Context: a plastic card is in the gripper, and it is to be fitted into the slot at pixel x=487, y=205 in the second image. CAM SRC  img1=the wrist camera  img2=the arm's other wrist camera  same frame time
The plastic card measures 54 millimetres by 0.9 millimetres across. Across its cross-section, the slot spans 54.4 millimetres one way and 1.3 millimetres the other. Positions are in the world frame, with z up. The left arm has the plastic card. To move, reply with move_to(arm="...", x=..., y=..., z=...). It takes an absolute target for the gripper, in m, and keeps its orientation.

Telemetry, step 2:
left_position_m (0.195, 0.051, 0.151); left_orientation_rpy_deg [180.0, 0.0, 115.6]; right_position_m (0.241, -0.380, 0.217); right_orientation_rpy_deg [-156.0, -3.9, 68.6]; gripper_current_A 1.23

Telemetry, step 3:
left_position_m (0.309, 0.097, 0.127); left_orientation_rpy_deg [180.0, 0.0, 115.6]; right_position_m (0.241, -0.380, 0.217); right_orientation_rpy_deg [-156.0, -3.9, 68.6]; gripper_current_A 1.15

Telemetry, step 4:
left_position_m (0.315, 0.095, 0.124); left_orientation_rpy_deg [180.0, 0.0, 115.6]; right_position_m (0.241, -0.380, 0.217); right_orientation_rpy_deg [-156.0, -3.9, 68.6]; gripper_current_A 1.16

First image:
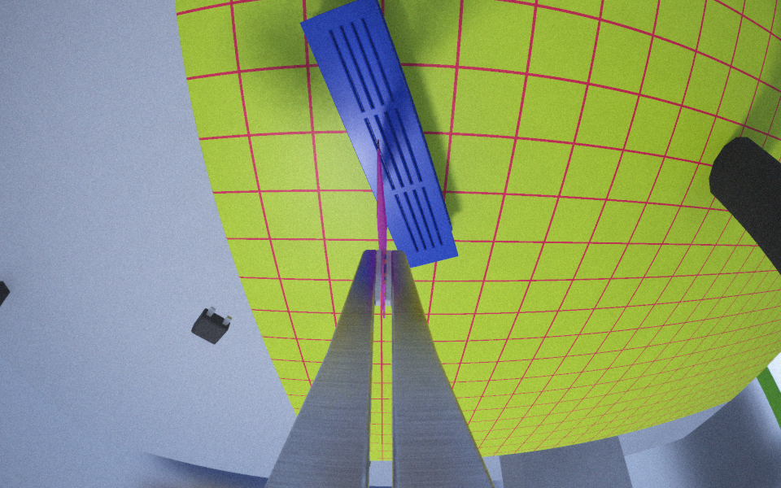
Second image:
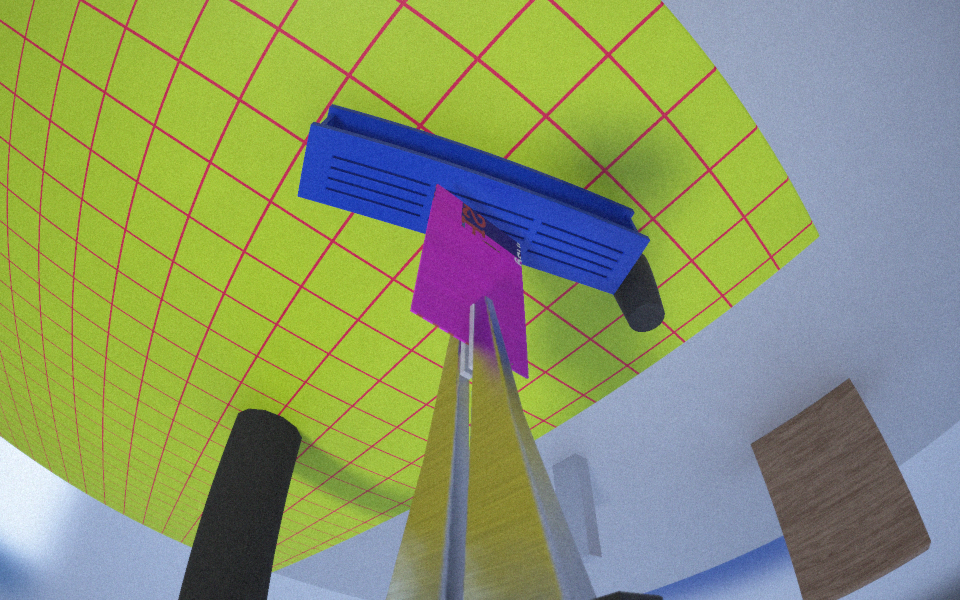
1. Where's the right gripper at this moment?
(0.241, -0.380, 0.217)

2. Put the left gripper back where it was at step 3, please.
move_to(arm="left", x=0.309, y=0.097, z=0.127)
